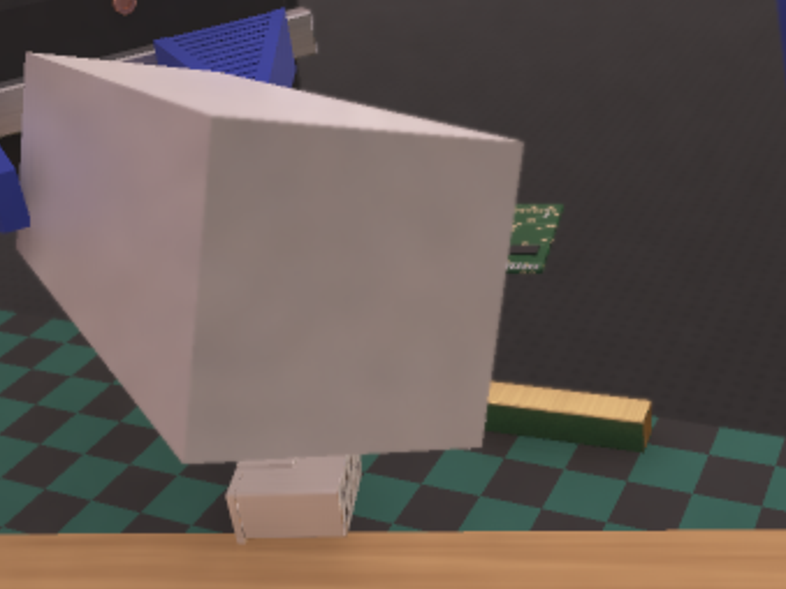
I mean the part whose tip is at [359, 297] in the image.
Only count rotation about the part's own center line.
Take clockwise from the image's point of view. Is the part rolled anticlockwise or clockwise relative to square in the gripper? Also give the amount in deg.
20° clockwise
